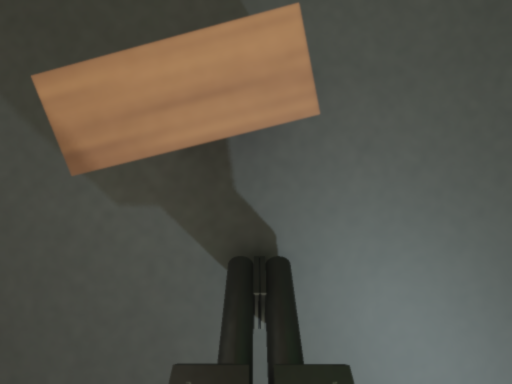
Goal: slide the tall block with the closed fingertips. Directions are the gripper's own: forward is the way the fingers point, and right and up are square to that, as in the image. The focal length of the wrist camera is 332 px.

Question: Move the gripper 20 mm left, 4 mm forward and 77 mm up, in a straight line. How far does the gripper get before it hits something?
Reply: About 53 mm

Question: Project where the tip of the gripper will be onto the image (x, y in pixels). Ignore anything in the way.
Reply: (197, 77)

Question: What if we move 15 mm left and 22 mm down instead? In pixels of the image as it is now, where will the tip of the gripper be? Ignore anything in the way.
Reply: (226, 309)

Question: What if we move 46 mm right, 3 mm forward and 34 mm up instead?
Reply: (382, 199)

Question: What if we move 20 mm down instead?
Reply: (258, 306)

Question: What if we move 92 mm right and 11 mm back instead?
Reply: (498, 294)

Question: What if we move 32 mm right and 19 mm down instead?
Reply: (330, 305)
